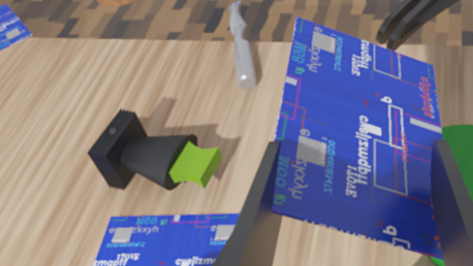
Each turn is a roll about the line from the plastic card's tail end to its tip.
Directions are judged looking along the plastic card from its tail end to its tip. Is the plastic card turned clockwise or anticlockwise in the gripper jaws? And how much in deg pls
clockwise, 23 degrees
